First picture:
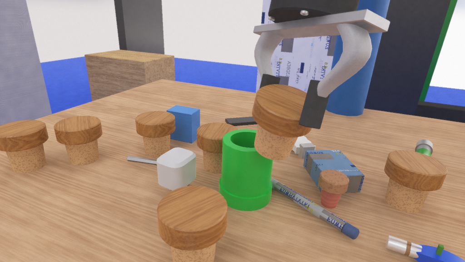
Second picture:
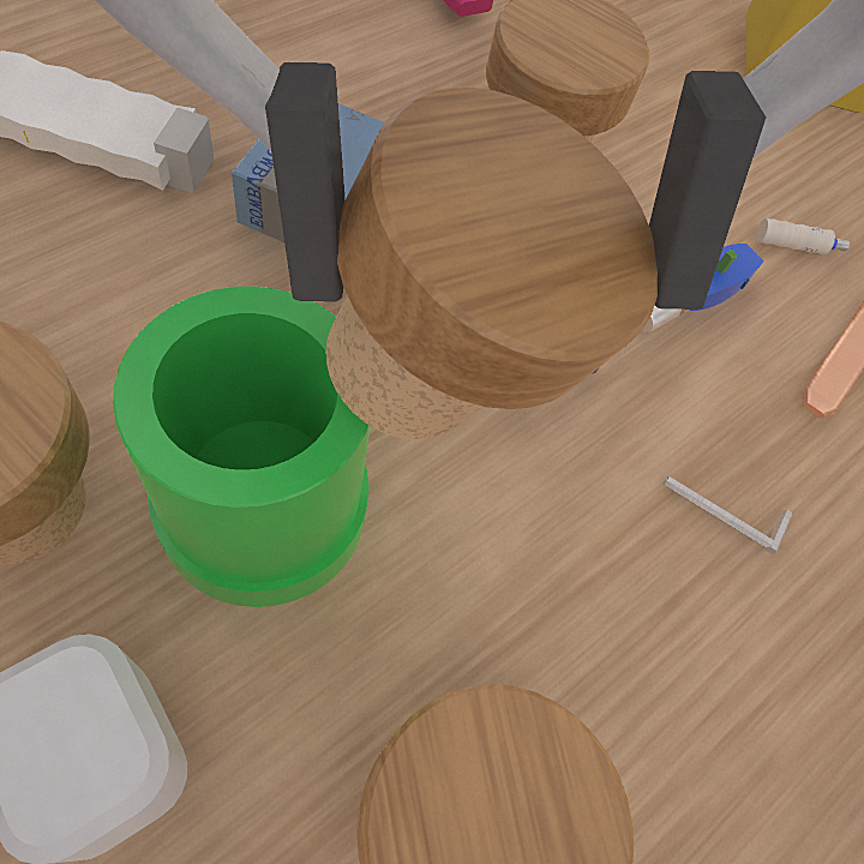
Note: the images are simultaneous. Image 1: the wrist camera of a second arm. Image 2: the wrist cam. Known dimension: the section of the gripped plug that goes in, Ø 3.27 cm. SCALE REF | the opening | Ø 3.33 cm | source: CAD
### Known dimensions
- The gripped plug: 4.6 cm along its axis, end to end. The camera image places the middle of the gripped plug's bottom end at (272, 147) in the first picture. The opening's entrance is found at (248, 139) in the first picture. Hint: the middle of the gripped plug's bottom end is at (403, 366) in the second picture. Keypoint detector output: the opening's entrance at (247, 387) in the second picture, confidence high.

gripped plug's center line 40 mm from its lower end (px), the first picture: (285, 106)
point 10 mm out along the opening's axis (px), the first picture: (249, 129)
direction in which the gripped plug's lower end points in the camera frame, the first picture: [-0.15, 0.78, 0.61]
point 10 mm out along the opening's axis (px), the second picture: (243, 358)
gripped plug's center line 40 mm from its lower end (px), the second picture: (508, 236)
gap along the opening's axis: 4.4 mm
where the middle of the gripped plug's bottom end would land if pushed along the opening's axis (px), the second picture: (401, 378)
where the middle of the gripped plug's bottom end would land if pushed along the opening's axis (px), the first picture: (271, 151)
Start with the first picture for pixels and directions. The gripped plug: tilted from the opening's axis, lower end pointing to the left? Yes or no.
yes
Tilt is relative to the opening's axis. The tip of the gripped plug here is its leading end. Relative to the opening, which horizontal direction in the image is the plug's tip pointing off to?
Left
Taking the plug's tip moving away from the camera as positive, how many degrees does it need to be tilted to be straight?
-14°
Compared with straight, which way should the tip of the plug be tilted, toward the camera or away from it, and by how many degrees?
Toward the camera, 14°
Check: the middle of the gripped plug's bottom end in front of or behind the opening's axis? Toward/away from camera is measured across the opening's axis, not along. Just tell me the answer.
in front
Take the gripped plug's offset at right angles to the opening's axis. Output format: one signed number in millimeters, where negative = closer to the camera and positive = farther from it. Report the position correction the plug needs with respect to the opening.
20.3
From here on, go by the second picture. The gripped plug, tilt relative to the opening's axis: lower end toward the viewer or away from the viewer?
away
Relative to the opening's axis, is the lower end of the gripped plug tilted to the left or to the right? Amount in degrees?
left, 16°
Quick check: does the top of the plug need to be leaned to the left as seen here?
Yes.
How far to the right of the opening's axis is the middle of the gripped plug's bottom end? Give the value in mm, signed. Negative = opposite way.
28.5
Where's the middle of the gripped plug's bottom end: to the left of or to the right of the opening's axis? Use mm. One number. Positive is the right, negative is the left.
28.5
